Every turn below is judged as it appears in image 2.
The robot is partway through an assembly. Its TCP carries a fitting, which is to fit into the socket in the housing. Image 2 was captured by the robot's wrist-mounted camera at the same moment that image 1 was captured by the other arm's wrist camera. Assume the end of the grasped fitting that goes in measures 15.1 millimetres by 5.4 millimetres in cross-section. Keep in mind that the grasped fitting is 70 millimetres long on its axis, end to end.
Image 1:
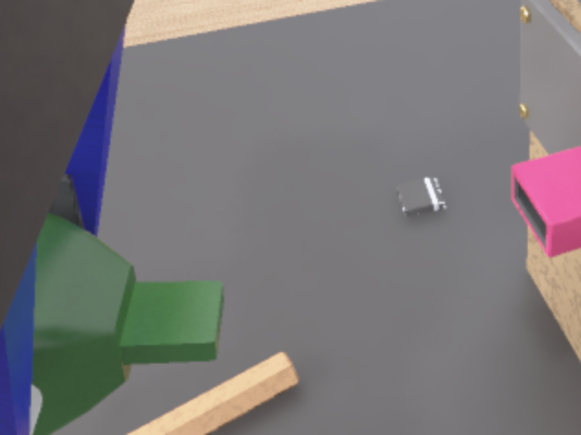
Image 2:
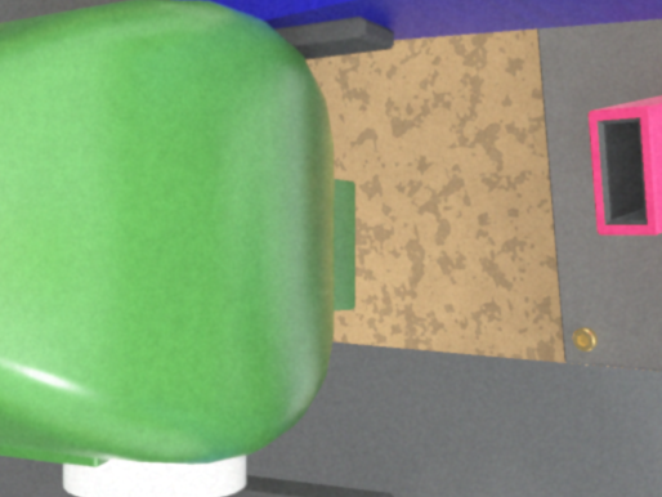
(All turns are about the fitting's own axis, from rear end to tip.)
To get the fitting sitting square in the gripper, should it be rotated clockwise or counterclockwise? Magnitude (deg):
0°
